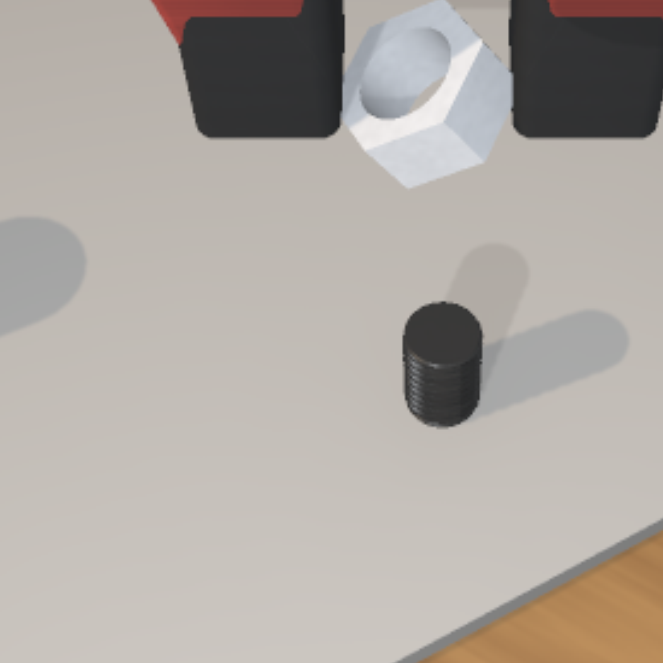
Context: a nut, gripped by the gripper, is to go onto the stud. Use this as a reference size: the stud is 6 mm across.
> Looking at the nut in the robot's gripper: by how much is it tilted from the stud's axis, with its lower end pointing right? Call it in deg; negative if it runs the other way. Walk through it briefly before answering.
Lower end at [447, 115]
10 mm back along its center line: [359, 28]
If it were straight, that would be at [449, 3]
The difference has a component of 89.7 px left
At about 17.11 px/mm, that's 89.7 / 17.11 = 5.2 mm
Its top leans asin(5.2 / 10) = 31° that way, so its lower end points right
Answer: 31
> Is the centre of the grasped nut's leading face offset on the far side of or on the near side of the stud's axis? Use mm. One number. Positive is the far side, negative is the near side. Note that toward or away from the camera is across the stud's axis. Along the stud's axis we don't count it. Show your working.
Lower end at [447, 115], stud at [442, 333]
Gap along the axis ≈ 21.4 mm
Pushed straight on, it lands at [445, 301]
Its miss has a component of 32.0 px to the far side
Scale that way ≈ 11.36 px/mm
Offset = 32.0 / 11.36 = 2.8 mm
Answer: 2.8
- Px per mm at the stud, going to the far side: 11.5
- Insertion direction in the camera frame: [0.00, 0.60, 0.80]
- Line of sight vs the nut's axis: 47°
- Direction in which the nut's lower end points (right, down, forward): [0.53, 0.47, 0.71]
